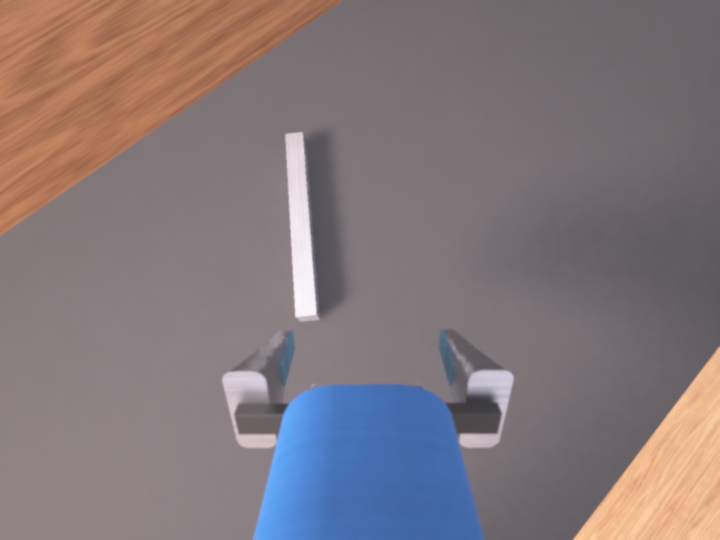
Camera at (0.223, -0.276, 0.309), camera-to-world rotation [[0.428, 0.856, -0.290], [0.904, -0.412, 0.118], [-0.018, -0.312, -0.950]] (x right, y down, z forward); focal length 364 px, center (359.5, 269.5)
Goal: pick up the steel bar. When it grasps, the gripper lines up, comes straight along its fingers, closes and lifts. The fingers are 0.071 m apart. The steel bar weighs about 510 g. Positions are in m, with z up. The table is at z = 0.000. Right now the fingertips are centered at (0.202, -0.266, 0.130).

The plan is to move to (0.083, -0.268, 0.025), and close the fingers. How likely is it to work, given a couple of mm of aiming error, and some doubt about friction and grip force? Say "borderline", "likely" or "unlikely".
borderline
